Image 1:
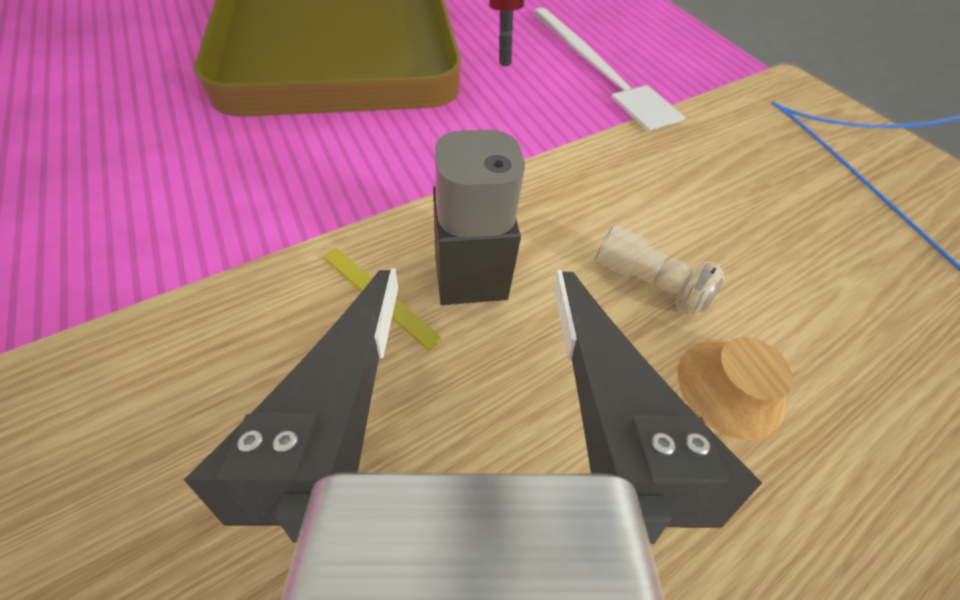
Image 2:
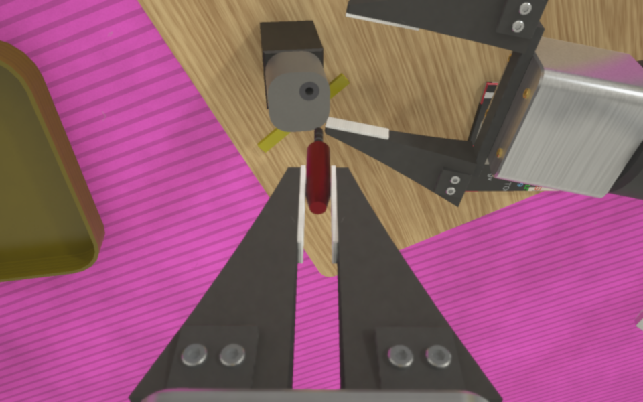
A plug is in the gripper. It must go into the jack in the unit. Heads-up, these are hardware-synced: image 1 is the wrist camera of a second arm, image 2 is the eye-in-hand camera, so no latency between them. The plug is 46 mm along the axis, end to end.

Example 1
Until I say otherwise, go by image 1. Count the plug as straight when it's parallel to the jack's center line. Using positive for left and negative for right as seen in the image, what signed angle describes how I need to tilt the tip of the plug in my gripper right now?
5°

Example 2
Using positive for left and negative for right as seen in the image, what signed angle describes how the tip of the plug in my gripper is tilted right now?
-5°

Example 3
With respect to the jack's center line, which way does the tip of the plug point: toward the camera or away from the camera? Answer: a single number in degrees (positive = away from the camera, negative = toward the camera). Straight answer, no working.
-7

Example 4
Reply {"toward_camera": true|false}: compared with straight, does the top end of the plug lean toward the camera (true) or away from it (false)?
{"toward_camera": false}
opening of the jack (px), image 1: (497, 163)
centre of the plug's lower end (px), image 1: (505, 64)
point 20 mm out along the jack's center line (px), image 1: (504, 109)
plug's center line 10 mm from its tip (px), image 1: (506, 23)
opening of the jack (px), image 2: (309, 91)
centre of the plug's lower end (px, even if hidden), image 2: (318, 130)
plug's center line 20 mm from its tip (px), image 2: (318, 160)
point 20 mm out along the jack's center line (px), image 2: (314, 112)
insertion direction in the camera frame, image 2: [-0.14, -0.61, 0.78]
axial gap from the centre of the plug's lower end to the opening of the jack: 33.3 mm
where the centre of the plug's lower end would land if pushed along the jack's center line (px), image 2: (309, 93)
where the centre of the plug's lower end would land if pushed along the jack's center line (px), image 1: (494, 163)

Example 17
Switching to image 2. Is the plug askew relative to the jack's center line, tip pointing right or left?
right

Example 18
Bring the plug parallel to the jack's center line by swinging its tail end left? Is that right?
no
